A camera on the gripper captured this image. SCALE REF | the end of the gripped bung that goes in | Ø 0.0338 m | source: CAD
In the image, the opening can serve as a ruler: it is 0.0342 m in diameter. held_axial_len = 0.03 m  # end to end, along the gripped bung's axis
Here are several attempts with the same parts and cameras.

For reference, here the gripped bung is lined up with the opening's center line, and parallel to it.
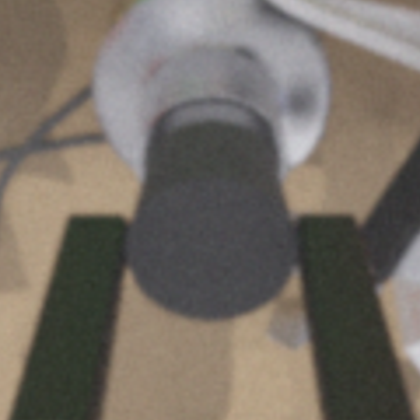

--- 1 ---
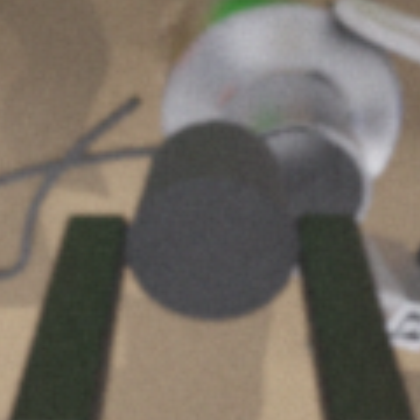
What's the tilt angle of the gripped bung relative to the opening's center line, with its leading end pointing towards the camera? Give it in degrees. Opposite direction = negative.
0
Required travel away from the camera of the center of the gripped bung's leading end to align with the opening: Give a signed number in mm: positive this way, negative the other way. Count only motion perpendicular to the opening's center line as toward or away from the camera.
7.0
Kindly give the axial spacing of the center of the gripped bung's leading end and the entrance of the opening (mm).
1.5

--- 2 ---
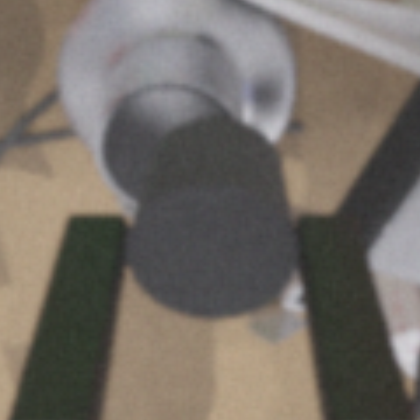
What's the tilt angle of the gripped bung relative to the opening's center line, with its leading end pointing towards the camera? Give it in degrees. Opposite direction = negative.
4
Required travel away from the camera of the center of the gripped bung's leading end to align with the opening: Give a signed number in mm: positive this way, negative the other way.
-0.7
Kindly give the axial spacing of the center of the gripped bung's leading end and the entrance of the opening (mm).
8.7

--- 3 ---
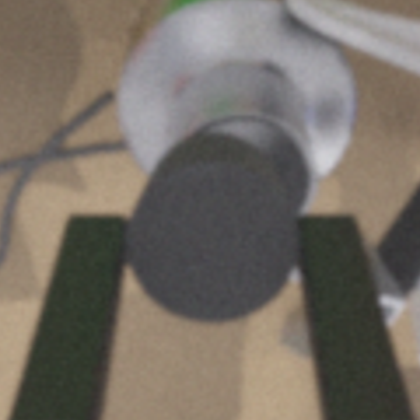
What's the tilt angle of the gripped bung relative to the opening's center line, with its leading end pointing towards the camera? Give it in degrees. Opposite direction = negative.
-12
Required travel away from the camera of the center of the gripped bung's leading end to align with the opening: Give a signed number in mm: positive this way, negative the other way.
-0.2
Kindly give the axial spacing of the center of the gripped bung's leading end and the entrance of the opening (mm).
5.0
